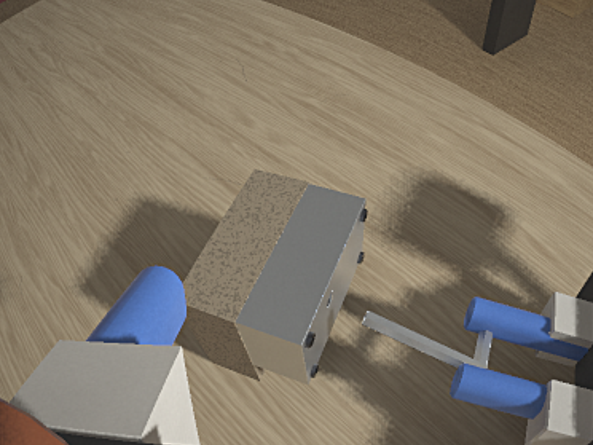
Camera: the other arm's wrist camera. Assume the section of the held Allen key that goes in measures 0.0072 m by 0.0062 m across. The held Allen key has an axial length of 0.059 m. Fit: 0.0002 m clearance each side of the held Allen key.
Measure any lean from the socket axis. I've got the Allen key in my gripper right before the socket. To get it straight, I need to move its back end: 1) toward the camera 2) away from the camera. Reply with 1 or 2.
1

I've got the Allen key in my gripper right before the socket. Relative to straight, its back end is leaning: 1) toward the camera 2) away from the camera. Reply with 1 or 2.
2

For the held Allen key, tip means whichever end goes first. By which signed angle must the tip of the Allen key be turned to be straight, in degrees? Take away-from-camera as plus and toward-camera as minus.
+10°

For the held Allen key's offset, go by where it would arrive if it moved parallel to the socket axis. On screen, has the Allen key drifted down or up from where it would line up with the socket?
Down

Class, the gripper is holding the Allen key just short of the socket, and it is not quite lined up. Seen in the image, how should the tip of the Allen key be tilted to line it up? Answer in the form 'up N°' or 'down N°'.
down 7°

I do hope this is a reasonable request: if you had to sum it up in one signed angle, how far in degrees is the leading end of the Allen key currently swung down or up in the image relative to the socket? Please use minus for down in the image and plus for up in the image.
+7°
